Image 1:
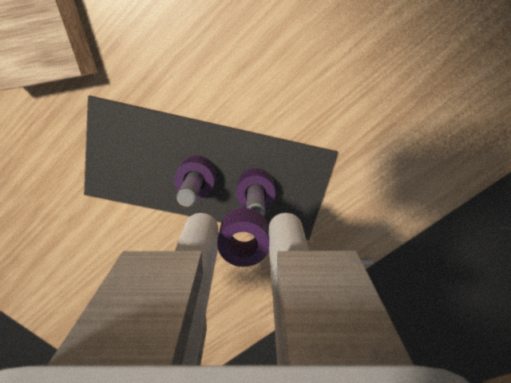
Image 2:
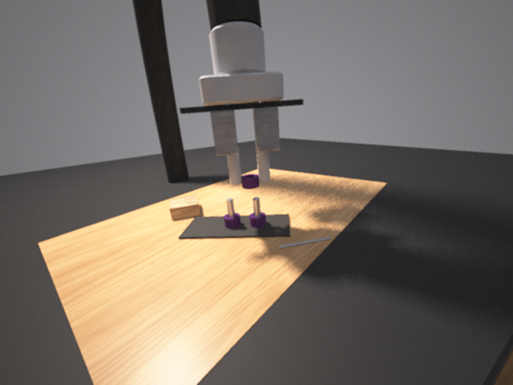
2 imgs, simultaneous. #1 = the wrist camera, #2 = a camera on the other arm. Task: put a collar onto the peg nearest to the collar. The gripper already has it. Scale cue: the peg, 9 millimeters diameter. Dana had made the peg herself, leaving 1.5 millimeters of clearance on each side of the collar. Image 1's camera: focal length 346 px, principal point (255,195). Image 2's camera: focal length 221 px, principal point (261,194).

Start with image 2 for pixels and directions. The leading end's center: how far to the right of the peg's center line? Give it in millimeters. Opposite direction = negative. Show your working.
Leading end at (250,186), peg at (256,198)
Gap along the axis ≈ 15.8 mm
Pushed straight on, it lands at (252,198)
Its miss has a component of 4.0 px to the left
Scale that way ≈ 0.8 px/mm
Offset = 4.0 / 0.8 = 5.0 mm
=> -5.0
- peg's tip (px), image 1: (255,212)
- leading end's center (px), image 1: (244,229)
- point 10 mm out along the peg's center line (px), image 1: (255,222)
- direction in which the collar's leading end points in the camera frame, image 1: [0.00, -0.38, 0.92]
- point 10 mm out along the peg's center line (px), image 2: (255,190)
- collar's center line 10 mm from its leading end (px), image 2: (250,178)
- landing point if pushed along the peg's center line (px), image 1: (245,213)
